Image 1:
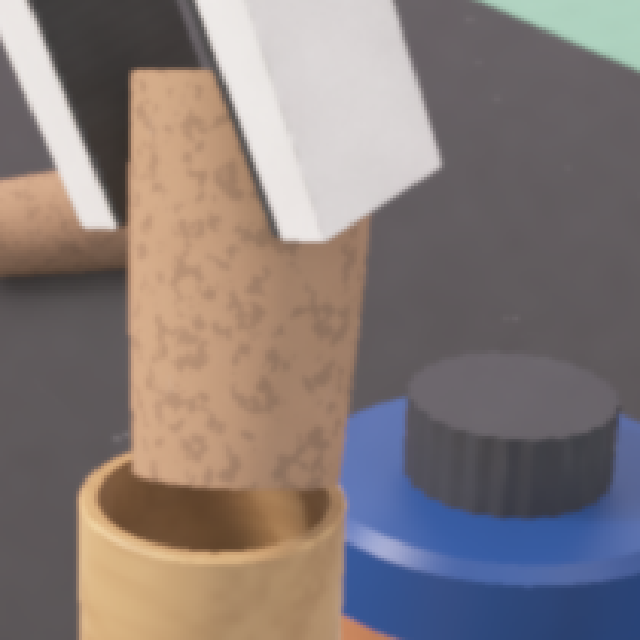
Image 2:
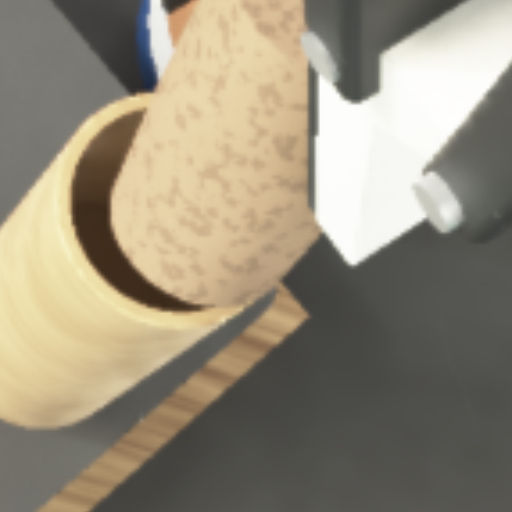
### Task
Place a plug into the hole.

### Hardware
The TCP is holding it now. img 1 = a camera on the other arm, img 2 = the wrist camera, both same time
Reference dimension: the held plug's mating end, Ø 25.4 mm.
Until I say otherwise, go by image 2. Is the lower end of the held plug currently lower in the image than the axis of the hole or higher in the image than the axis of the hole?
Lower
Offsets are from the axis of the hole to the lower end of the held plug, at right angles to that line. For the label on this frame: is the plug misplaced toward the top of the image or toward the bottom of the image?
Bottom
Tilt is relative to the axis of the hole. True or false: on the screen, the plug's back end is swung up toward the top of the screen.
True
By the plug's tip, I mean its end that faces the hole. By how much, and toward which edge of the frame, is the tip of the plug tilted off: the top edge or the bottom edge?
19.6° toward the bottom edge
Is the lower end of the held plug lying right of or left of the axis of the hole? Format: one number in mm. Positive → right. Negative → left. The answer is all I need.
2
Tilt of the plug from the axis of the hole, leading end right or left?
Left
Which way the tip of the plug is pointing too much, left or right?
It points too much to the left.
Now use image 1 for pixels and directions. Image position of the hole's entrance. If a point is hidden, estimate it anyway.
(213, 496)
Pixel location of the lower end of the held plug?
(236, 476)
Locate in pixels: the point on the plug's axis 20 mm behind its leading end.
(245, 292)
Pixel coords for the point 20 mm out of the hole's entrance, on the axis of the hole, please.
(217, 329)
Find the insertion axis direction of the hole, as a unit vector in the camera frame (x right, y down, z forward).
[-0.03, 0.92, 0.40]
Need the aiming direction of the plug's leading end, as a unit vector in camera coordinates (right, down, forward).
[-0.05, 1.00, 0.07]
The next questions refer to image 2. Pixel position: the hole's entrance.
(174, 208)
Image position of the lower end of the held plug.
(200, 226)
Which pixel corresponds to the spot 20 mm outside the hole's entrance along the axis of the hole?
(226, 159)
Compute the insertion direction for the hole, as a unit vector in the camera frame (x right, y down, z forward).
[-0.35, 0.26, 0.90]
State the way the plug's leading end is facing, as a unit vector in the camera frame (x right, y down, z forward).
[-0.39, 0.56, 0.73]
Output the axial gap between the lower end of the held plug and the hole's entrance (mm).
4
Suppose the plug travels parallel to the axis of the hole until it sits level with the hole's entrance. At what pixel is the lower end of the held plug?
(190, 235)
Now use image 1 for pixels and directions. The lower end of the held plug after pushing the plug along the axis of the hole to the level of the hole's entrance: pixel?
(235, 509)
